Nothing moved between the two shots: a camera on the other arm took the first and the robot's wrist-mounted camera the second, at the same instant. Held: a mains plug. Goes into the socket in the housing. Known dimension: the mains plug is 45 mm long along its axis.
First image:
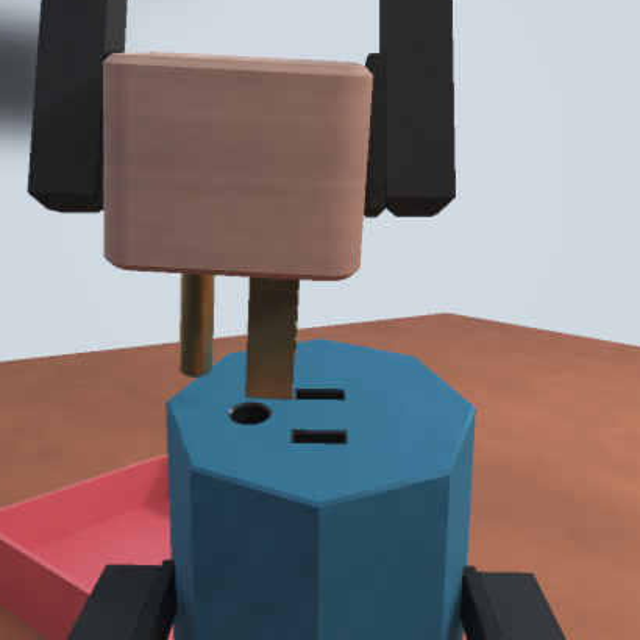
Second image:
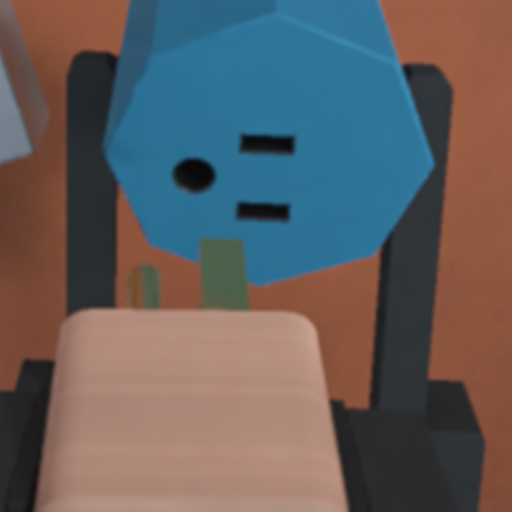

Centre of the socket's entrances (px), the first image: (286, 413)
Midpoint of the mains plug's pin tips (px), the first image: (236, 373)
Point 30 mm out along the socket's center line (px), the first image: (287, 230)
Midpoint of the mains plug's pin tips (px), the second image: (184, 274)
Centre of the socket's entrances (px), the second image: (231, 177)
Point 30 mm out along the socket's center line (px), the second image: (235, 335)
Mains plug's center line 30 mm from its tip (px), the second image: (187, 466)
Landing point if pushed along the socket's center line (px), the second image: (187, 221)
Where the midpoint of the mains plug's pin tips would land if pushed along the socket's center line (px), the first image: (237, 444)
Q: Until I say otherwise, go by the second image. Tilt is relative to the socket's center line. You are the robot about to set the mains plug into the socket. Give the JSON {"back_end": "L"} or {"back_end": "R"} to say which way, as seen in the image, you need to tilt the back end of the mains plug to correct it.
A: {"back_end": "L"}
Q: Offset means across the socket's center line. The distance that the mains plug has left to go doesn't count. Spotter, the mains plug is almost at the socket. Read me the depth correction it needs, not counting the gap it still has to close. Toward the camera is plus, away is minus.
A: +8.7 mm
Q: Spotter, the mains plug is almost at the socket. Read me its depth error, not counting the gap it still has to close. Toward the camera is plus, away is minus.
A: -8.7 mm
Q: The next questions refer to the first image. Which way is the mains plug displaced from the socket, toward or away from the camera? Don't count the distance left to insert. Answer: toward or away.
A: toward
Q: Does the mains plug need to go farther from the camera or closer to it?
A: Farther from the camera, by 8.2 mm.
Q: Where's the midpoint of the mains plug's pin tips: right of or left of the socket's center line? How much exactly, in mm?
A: Left, 7.5 mm
